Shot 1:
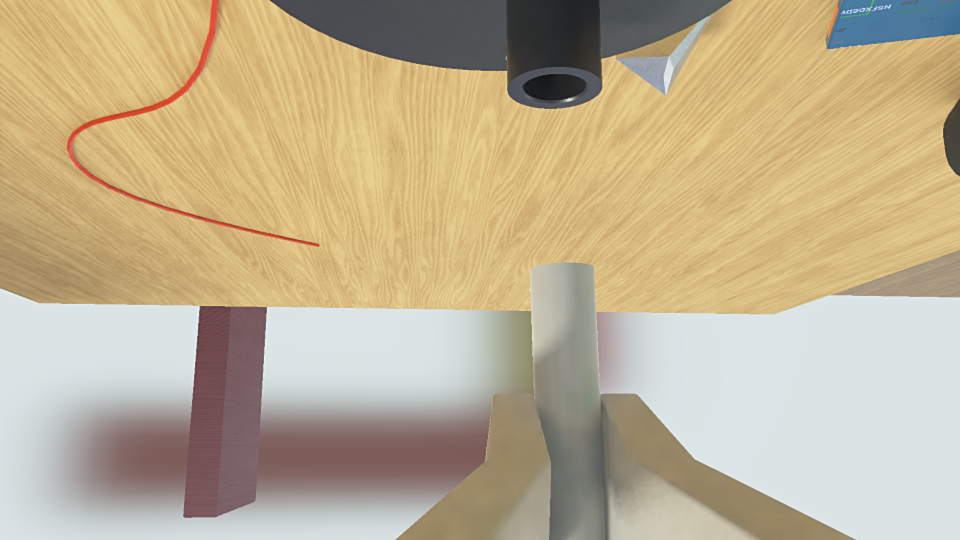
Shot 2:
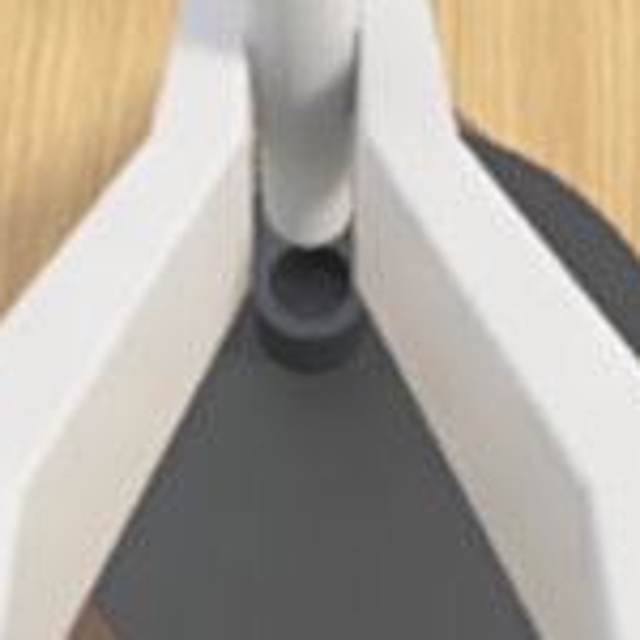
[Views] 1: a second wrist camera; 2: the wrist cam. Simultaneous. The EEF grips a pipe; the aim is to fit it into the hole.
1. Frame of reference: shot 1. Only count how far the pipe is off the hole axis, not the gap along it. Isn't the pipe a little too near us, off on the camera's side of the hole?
Yes
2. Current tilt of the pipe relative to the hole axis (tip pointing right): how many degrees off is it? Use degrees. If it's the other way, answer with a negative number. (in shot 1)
-1
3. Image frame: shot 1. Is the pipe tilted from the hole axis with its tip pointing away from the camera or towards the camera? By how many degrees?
towards, 2°
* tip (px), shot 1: [562, 268]
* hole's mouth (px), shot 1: [554, 89]
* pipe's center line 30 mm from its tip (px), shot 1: [569, 464]
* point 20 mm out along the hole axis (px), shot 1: [557, 203]
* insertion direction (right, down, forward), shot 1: [0.00, -0.98, 0.22]
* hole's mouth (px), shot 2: [311, 279]
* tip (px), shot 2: [308, 203]
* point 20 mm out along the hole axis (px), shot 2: [311, 228]
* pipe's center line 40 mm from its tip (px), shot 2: [301, 46]
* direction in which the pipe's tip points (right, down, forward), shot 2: [0.02, 0.48, 0.88]
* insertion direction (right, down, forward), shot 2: [0.00, 0.46, 0.89]
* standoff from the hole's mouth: 31 mm
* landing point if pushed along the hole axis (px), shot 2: [307, 285]
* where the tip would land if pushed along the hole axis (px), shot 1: [557, 87]
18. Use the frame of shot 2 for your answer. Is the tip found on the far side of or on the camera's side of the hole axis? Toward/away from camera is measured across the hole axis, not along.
camera's side
